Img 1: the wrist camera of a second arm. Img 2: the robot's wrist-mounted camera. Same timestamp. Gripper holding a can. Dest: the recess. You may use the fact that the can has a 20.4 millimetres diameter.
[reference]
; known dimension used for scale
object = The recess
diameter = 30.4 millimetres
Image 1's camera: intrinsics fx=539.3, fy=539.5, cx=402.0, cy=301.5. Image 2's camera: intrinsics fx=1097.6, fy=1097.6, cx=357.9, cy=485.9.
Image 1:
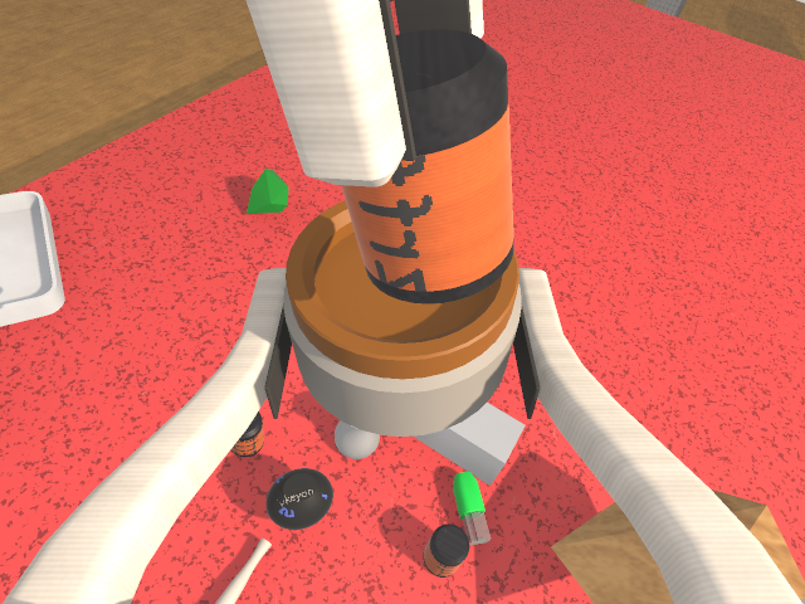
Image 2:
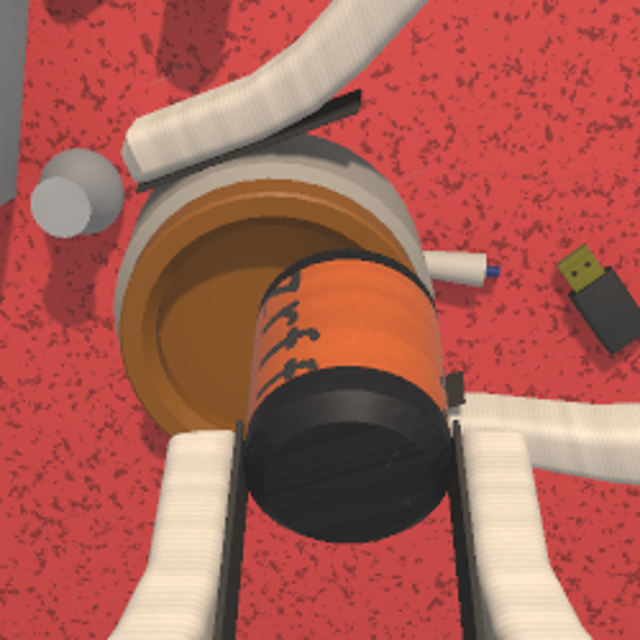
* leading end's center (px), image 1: [439, 262]
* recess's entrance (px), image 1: [402, 261]
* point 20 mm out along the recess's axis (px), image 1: [402, 162]
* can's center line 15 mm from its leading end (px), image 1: [424, 167]
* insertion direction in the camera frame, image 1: [0.00, 0.64, 0.77]
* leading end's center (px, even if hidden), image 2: [347, 316]
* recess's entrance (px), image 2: [275, 345]
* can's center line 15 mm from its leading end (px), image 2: [347, 400]
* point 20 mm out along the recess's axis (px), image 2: [274, 422]
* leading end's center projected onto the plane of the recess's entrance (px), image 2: [343, 278]
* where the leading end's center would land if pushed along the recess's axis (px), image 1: [435, 313]
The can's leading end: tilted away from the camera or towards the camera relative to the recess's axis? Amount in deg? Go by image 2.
11.4° towards
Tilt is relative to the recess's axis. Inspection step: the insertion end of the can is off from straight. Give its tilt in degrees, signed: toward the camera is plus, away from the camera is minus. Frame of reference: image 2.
11.4°
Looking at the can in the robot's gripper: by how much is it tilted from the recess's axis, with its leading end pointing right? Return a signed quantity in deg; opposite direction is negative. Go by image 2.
2.7
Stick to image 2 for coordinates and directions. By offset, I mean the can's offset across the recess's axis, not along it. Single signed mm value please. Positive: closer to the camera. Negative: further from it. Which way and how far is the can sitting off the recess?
9
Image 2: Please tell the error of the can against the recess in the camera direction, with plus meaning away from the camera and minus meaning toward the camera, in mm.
-9 mm
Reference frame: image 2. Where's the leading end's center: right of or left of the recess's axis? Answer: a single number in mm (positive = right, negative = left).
9
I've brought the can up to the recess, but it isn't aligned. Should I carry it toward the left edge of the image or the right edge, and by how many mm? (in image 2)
The left edge, 9 mm
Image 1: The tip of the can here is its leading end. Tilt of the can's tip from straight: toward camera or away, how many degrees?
Toward, 6.0°
